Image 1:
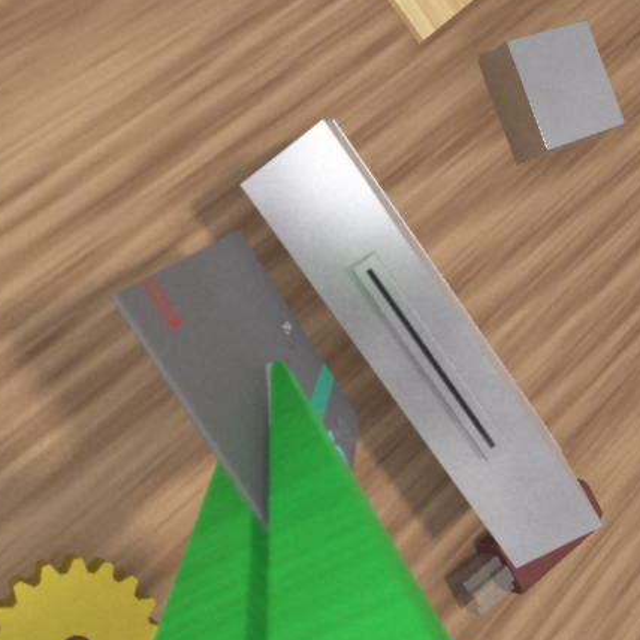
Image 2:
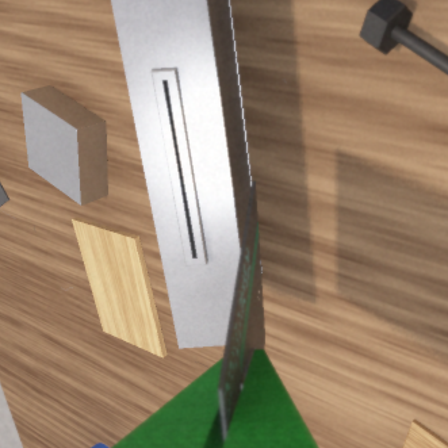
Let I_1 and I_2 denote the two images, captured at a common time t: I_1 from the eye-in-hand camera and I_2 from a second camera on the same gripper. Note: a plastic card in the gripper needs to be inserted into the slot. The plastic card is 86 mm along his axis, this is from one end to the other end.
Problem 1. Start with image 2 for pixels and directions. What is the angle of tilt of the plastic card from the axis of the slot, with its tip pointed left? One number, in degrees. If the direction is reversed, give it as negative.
1
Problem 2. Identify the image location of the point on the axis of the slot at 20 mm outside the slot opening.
(168, 203)
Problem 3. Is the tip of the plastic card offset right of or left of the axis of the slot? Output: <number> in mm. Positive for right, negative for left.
28.2
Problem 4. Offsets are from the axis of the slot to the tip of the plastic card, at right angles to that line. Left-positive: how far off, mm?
-28.2 mm
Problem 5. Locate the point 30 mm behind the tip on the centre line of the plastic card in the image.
(252, 323)
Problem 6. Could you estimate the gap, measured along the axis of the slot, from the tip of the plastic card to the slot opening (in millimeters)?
7.6 mm
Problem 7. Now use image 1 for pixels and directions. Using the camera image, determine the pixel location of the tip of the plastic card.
(298, 326)
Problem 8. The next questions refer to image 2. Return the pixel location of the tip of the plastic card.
(259, 263)
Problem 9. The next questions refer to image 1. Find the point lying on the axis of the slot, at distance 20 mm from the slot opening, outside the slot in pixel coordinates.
(438, 386)
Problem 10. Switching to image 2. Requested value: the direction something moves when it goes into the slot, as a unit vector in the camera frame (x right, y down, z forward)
[-0.07, -0.46, 0.88]
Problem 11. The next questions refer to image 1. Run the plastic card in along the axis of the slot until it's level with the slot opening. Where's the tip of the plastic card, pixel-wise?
(301, 318)
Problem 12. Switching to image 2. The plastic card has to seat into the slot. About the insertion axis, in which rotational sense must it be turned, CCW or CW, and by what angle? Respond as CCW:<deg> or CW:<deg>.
CCW:3
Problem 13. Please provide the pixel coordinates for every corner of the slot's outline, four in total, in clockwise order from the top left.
(162, 83), (168, 82), (197, 255), (192, 256)
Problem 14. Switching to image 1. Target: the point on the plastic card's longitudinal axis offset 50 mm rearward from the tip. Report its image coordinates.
(266, 387)
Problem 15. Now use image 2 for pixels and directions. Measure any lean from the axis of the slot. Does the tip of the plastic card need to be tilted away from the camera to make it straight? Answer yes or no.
yes
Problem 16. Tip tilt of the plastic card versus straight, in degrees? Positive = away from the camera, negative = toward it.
-2°
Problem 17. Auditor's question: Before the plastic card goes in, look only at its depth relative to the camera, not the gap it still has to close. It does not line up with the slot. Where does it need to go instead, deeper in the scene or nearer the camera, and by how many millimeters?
Nearer the camera, 17.6 mm
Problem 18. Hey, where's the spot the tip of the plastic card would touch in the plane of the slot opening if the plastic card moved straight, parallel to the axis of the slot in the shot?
(261, 251)
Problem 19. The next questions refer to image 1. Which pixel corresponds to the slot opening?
(432, 360)
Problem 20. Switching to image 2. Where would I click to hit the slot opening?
(180, 174)
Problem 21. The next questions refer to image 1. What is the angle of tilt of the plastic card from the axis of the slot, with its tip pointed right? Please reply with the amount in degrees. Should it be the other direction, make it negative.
1
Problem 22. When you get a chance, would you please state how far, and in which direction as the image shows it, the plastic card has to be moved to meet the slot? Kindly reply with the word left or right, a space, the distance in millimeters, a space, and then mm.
right 31.9 mm
